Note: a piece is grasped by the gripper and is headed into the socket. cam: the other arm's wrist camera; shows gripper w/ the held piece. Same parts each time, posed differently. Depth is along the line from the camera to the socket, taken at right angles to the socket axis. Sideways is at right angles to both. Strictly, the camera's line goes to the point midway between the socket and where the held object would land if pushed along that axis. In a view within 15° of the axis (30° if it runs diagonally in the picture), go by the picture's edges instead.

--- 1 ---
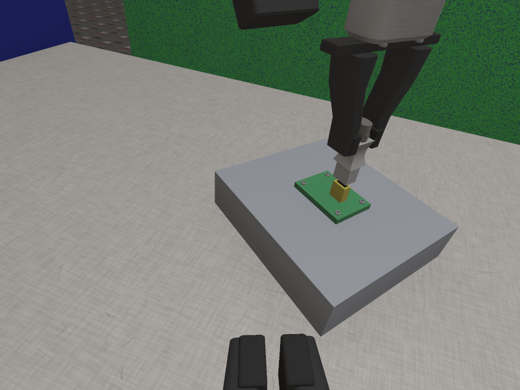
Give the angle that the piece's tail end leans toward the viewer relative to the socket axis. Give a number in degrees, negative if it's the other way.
0
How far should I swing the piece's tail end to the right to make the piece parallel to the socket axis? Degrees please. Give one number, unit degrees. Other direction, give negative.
0
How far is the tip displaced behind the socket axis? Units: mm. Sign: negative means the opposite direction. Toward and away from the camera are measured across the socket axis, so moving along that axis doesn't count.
-0.5
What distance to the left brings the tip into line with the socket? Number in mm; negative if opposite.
0.2
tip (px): (342, 183)
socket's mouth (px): (342, 183)
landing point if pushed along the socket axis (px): (342, 183)
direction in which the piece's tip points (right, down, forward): [-0.09, 0.76, 0.64]
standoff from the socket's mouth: 0.2 mm

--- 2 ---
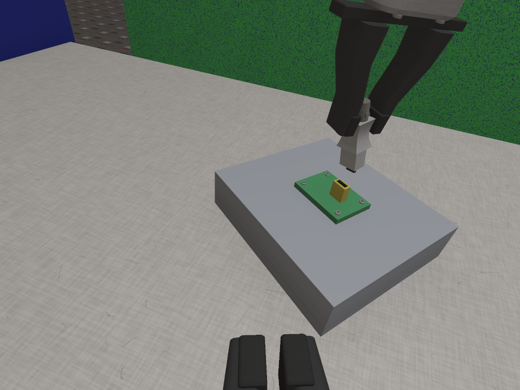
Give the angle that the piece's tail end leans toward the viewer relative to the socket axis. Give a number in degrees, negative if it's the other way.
0
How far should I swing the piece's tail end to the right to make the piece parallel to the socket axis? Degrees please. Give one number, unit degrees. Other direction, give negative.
10
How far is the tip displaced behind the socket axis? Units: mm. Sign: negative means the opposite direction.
-2.8
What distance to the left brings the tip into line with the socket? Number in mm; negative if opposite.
3.4
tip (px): (350, 170)
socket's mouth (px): (342, 183)
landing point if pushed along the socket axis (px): (345, 186)
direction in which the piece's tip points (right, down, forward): [0.06, 0.80, 0.59]
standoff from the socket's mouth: 15.9 mm

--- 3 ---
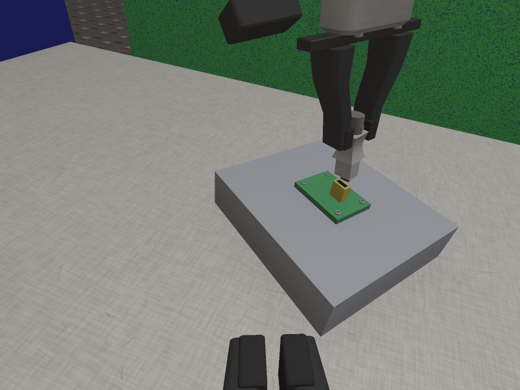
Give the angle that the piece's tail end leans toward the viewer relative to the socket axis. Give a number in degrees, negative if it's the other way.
0
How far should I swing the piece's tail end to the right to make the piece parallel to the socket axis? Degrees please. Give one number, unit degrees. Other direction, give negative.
8
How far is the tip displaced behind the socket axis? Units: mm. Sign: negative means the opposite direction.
0.9
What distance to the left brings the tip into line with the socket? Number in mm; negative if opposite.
1.4
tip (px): (345, 179)
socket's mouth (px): (342, 183)
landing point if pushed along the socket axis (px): (343, 183)
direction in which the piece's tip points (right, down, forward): [0.04, 0.80, 0.60]
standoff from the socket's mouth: 3.6 mm

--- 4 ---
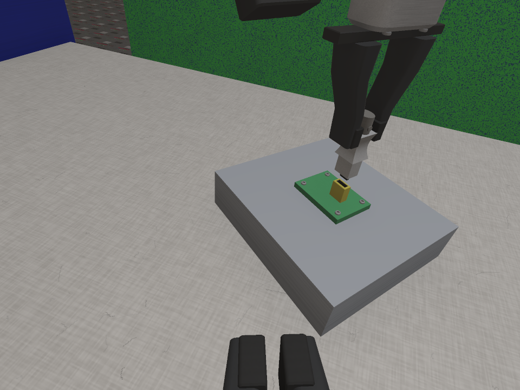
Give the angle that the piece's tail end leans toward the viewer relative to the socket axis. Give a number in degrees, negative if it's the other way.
0
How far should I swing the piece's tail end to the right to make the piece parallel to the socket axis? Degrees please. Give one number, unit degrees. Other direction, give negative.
0
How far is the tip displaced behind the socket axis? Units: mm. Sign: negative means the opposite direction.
0.0
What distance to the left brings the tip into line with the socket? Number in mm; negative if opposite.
0.0
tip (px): (344, 177)
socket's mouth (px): (342, 183)
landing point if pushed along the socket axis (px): (342, 183)
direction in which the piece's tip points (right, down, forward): [-0.09, 0.76, 0.64]
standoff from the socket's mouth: 6.0 mm

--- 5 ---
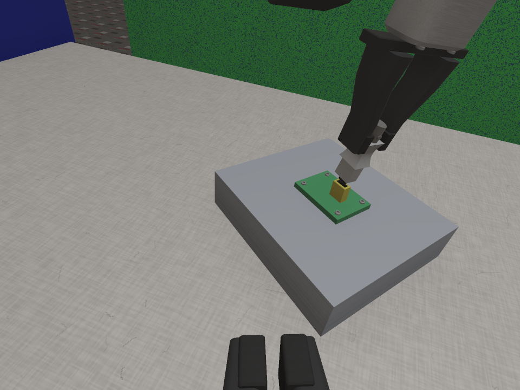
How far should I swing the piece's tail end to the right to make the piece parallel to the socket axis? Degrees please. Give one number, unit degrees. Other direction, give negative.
-11
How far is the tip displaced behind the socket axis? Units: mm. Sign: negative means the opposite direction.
0.1
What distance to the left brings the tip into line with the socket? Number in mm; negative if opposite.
-0.5
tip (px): (342, 181)
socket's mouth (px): (342, 183)
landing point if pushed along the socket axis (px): (341, 183)
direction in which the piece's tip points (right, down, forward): [-0.27, 0.71, 0.65]
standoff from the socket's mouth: 2.3 mm

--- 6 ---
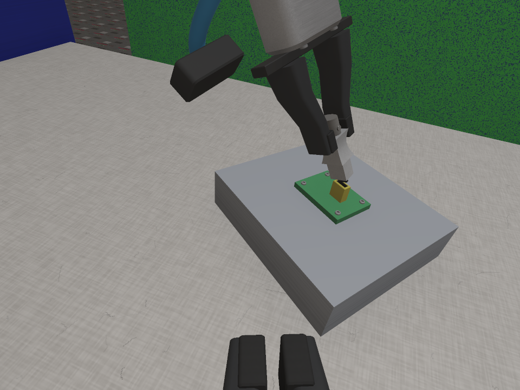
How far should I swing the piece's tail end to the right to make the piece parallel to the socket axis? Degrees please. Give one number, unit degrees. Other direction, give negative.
26
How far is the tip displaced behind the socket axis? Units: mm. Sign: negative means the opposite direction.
-0.4
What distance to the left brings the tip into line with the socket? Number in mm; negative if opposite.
0.4
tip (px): (343, 181)
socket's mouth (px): (342, 183)
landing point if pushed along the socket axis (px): (342, 183)
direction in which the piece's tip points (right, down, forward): [0.34, 0.80, 0.50]
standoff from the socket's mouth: 2.6 mm

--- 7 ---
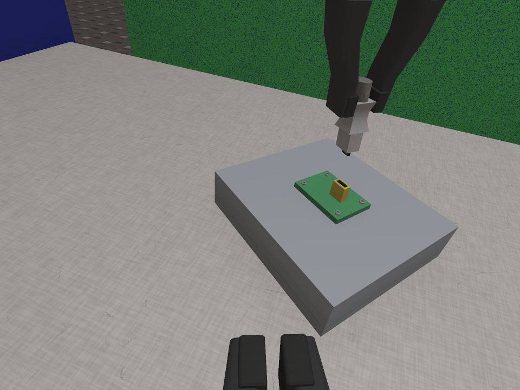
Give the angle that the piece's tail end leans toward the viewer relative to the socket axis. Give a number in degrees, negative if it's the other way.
-3
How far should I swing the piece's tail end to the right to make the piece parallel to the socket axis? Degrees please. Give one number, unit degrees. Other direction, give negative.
4
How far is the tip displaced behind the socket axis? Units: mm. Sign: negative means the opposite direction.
1.9
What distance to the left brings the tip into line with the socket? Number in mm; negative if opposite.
-4.4
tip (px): (345, 153)
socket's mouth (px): (342, 183)
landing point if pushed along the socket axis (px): (337, 180)
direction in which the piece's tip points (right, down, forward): [-0.04, 0.81, 0.59]
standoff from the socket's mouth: 26.4 mm

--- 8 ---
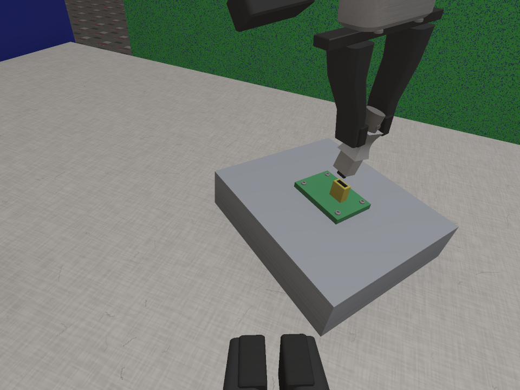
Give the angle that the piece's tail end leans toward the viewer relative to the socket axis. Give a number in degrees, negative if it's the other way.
-6
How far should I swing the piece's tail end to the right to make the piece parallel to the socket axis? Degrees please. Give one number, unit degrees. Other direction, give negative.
-9
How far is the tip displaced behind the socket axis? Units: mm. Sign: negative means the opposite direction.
-3.4
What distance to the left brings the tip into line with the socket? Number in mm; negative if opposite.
-2.8
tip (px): (340, 175)
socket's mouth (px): (342, 183)
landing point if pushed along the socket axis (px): (338, 184)
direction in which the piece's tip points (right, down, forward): [-0.28, 0.76, 0.59]
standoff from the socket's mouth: 9.3 mm
